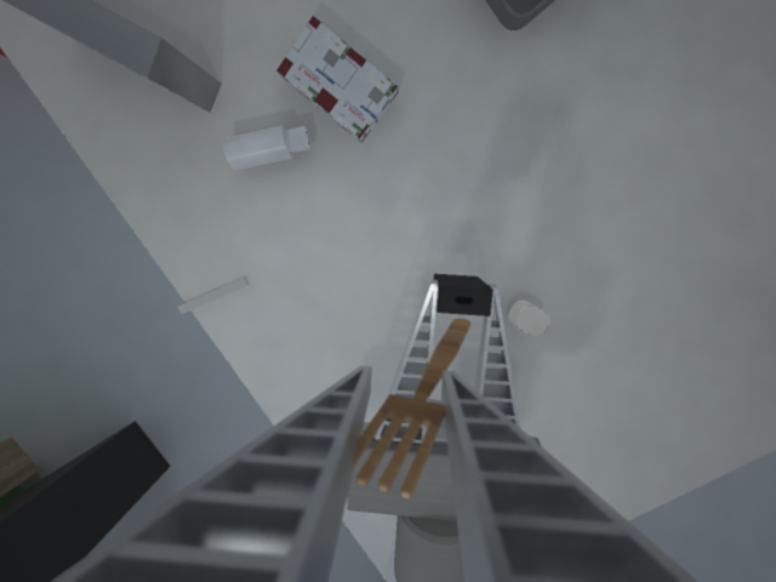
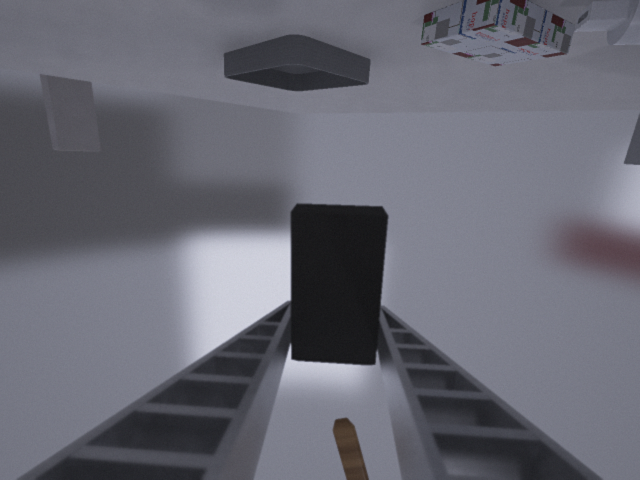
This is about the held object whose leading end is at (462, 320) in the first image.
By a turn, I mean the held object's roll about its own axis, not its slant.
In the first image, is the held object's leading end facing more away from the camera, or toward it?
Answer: away
